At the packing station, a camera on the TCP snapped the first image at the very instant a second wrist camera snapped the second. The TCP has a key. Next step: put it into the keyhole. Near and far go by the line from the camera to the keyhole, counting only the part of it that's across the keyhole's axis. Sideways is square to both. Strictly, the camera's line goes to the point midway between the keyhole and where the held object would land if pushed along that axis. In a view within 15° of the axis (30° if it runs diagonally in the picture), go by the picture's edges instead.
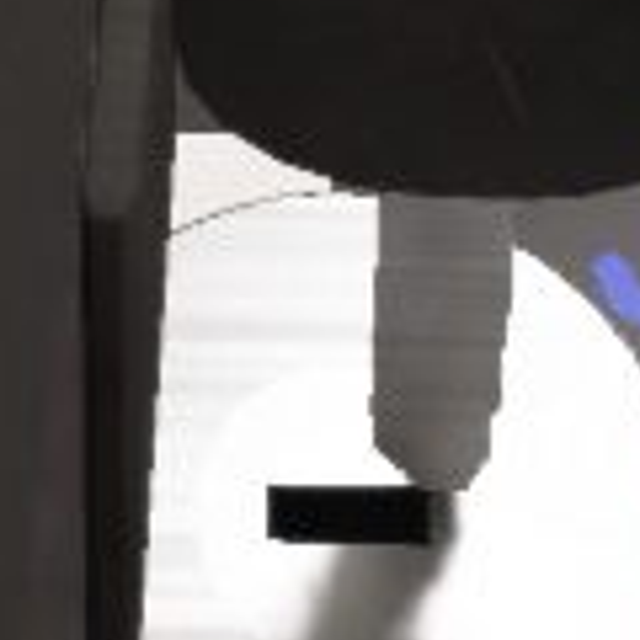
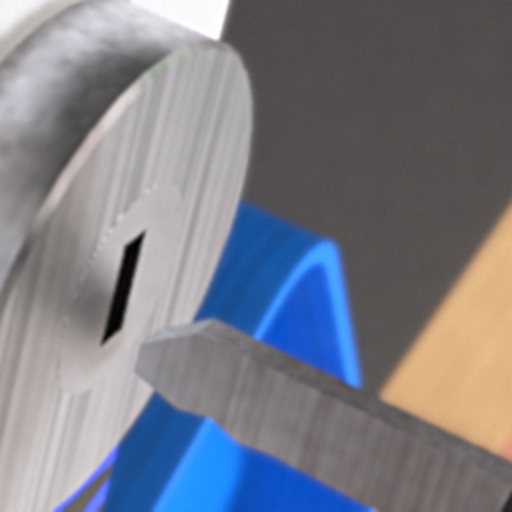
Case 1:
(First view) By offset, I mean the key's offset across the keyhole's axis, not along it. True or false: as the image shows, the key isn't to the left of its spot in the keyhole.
True
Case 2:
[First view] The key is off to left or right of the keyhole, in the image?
Right
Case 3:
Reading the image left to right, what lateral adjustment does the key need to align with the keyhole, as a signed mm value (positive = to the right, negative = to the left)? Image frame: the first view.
-3.7 mm
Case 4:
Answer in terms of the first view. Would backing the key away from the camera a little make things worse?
Yes
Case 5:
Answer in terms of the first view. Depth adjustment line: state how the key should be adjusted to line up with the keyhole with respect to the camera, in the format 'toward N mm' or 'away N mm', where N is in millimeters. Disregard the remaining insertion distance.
toward 1.6 mm
